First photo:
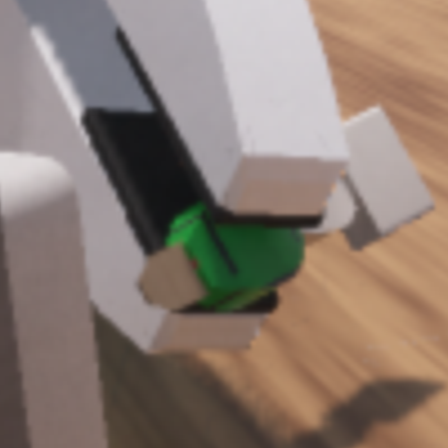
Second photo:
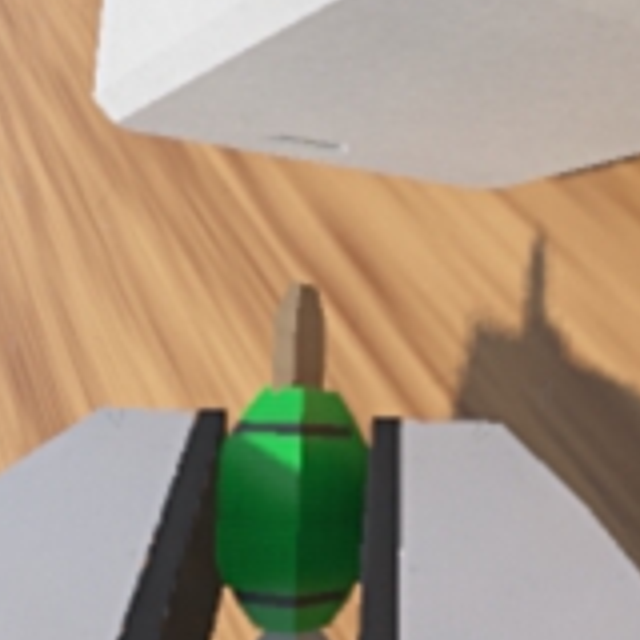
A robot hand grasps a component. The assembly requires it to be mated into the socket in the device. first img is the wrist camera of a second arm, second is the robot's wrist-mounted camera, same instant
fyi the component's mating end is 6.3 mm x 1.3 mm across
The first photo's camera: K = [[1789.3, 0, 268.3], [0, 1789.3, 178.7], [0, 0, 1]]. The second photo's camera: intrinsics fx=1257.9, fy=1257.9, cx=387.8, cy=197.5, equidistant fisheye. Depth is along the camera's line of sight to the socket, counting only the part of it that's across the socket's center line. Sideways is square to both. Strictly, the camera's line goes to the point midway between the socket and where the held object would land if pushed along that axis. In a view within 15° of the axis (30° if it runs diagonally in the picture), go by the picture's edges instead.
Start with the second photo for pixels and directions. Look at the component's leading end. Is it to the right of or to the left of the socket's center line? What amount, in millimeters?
0 mm
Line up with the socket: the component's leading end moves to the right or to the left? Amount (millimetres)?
0 mm
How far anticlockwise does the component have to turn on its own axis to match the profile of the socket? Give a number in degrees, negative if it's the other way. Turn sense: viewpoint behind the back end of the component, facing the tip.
30
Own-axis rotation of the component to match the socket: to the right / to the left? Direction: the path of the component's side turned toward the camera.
left
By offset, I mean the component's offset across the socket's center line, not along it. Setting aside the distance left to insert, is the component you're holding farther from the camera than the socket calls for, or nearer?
Farther
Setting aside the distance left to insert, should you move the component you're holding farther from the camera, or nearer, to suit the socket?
Nearer
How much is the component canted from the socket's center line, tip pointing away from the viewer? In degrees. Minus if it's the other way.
0
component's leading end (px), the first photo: (143, 294)
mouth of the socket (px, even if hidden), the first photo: (53, 299)
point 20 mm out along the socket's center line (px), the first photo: (175, 239)
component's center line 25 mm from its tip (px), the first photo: (280, 223)
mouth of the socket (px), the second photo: (306, 143)
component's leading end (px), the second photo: (305, 284)
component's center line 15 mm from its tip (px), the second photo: (297, 485)
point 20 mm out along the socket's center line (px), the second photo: (294, 420)
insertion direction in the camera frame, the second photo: [0.03, -0.98, 0.20]
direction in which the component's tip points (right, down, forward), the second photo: [0.03, -0.98, 0.20]
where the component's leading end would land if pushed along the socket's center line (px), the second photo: (311, 156)
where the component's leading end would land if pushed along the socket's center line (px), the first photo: (82, 326)
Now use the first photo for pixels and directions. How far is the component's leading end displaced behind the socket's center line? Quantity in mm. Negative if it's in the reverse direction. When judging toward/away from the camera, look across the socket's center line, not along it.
-2
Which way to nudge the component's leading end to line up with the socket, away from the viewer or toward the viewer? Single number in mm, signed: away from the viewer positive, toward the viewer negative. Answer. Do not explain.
2
